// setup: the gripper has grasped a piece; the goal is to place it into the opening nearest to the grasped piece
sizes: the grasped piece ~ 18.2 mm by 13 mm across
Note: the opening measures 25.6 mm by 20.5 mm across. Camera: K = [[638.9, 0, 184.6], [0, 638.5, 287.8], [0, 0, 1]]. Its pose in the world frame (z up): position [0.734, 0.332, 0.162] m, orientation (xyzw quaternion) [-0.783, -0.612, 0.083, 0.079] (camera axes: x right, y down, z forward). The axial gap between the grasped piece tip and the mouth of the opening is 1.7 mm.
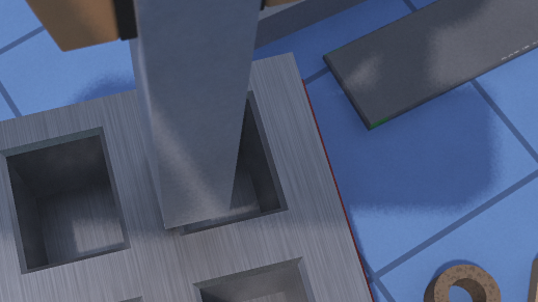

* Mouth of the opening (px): [217, 161]
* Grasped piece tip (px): [186, 181]
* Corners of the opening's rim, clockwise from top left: [155, 118], [249, 96], [281, 206], [184, 229]
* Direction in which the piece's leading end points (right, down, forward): [0.01, 0.25, 0.97]
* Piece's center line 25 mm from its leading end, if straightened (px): [181, 122]
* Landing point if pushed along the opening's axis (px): [186, 184]
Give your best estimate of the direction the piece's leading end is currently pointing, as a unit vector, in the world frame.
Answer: [0.02, -0.03, -1.00]
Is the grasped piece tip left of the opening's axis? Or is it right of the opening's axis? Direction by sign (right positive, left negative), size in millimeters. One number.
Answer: -6.4
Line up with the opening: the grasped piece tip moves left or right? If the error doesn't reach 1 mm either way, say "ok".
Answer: Right
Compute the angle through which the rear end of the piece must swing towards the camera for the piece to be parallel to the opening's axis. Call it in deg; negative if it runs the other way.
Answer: 1
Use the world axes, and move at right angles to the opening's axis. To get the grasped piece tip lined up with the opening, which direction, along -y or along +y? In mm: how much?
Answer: 7.4 mm +y
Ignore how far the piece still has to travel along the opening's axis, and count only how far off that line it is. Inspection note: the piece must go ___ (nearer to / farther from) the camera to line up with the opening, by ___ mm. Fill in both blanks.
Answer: Farther from, 5.0 mm
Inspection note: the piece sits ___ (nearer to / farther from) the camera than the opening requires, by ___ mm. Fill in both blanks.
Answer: Nearer to, 5.0 mm
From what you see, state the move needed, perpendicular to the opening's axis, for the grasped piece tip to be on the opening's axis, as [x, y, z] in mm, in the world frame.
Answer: [-3.4, 7.4, 0.0]
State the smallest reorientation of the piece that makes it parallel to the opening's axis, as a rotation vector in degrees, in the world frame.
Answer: [1, 1, 0]
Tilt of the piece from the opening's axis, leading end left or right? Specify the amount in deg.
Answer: 1 degree left
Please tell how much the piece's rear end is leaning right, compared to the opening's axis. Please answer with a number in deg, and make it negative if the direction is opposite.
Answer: 1
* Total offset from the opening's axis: 8.2 mm
